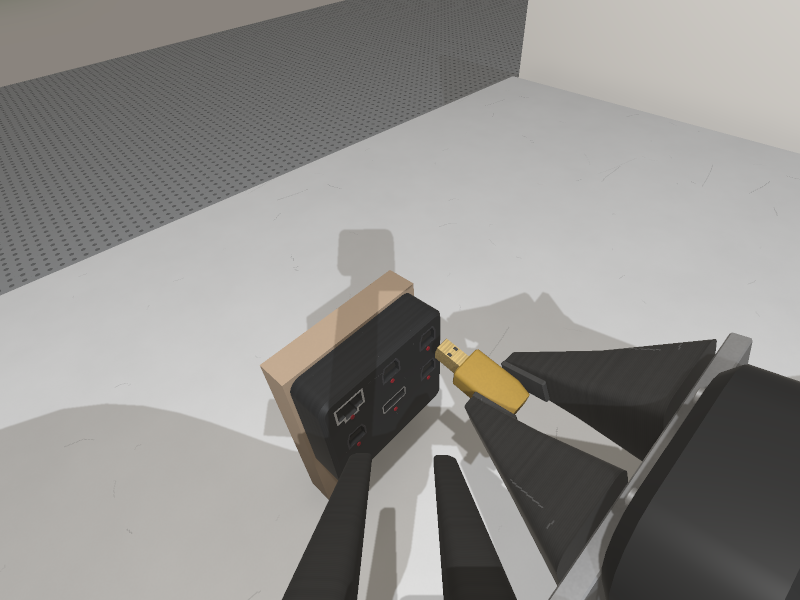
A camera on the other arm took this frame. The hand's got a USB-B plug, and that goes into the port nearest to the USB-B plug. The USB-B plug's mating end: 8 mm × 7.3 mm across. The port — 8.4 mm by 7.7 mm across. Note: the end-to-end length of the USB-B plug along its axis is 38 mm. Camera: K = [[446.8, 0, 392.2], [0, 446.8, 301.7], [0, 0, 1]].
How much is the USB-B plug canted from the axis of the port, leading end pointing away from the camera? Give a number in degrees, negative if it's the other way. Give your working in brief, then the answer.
If it were straight, the USB-B plug would be seen about 67° from end-on
It's seen about 75° from end-on
Its tail end leans 75 - 67 = 8° away from the camera, so its leading end points towards the camera
=> -8
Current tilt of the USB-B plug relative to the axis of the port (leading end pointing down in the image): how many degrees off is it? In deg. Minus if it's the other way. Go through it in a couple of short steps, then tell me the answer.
Leading end at x=441, y=346
30 mm back along its center line: x=501, y=396
If it were straight, that would be at x=505, y=388
The difference has a component of 8.6 px down in the image
At about 2.7 px/mm, that's 8.6 / 2.7 = 3.2 mm
Its tail end leans asin(3.2 / 30) = 6° that way, so its leading end points up in the image
=> -6
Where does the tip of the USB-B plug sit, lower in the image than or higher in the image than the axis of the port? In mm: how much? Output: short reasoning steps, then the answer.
Leading end at x=441, y=346, port at x=427, y=337
Gap along the axis ≈ 7.3 mm
Pushed straight in, it lands at x=427, y=337
Its miss has a component of 0.0 px up in the image
Scale that way ≈ 2.43 px/mm
Offset = 0.0 / 2.43 = 0.0 mm
=> 0.0 mm
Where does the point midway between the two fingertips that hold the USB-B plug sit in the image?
x=490, y=385
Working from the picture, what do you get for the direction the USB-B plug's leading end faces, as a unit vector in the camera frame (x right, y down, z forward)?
[-0.71, -0.58, 0.40]
